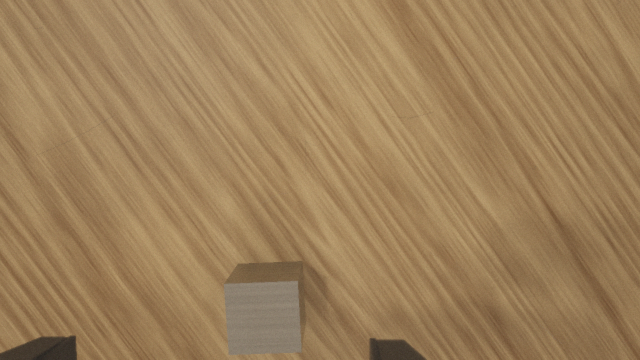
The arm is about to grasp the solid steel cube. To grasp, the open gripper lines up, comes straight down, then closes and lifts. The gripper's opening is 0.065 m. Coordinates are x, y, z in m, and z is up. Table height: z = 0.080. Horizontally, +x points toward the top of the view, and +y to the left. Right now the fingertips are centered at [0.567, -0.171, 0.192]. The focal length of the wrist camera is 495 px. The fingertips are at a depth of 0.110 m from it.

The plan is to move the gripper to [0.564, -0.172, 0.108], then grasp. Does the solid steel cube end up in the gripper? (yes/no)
no
